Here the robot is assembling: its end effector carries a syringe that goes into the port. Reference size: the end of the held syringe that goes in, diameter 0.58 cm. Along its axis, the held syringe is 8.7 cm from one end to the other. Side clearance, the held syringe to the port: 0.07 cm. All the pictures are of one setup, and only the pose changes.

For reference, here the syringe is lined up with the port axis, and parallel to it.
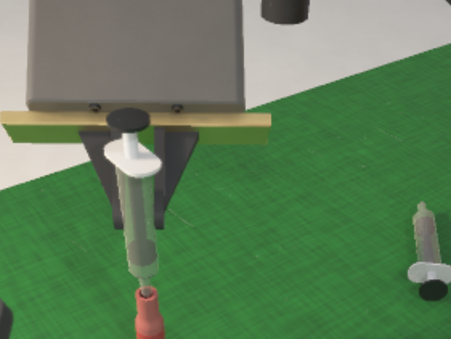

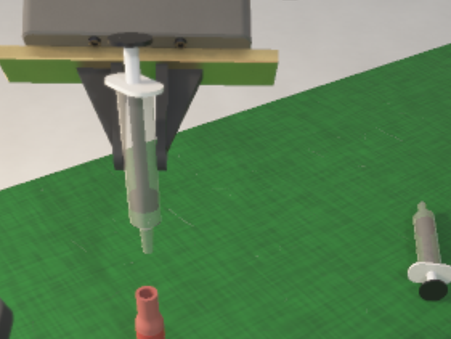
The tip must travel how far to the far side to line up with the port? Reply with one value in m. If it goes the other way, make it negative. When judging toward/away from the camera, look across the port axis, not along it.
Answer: -0.003
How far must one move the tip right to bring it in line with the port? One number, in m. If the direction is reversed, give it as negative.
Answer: -0.003
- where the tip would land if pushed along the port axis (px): [151, 288]
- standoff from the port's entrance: 0.023 m

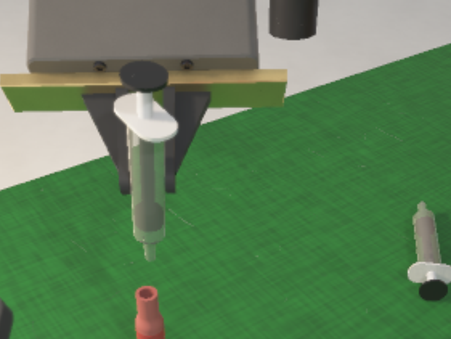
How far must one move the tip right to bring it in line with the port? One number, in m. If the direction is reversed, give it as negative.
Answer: -0.003
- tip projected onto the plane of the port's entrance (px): [153, 292]
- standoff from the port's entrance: 0.022 m

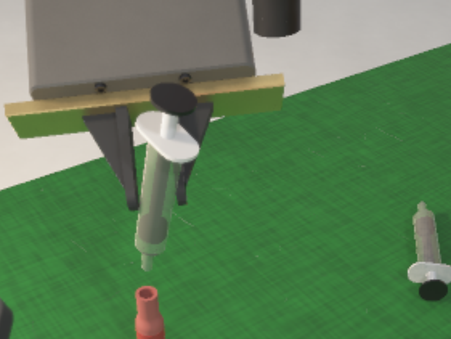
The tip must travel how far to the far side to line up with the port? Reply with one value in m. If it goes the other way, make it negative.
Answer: 0.000
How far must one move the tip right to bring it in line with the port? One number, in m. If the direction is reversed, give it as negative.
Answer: -0.001
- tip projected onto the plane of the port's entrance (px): [149, 292]
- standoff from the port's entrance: 0.016 m

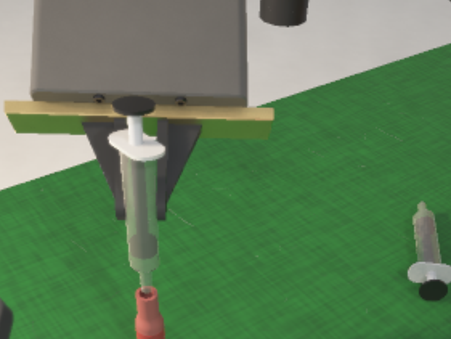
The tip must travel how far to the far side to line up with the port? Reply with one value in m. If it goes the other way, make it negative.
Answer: 0.000
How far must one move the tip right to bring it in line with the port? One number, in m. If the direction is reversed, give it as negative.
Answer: 0.000
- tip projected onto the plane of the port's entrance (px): [146, 293]
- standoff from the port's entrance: 0.002 m

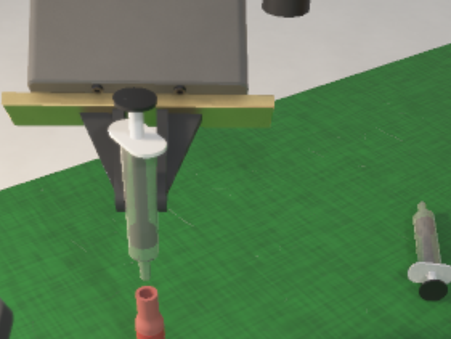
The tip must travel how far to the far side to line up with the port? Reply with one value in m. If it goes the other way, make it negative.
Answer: -0.004
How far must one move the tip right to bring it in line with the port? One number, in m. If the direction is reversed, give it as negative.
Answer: 0.000
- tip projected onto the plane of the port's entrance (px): [146, 287]
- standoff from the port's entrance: 0.006 m

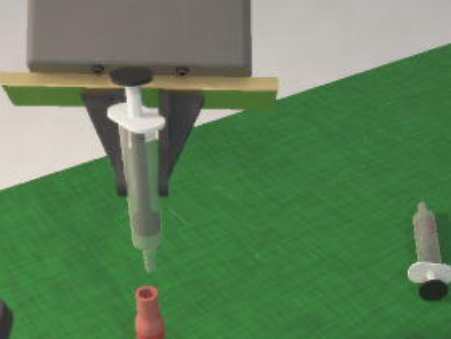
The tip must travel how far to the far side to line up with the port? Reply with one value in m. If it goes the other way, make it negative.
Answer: -0.003
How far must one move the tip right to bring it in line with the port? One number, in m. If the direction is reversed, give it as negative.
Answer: -0.003
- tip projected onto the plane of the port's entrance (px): [152, 288]
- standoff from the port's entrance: 0.012 m

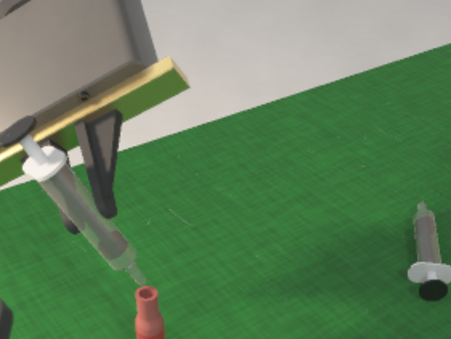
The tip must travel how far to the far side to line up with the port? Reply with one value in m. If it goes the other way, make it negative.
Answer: -0.005
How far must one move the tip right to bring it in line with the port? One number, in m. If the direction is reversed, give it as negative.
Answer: 0.001
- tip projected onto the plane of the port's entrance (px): [143, 287]
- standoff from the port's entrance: 0.003 m
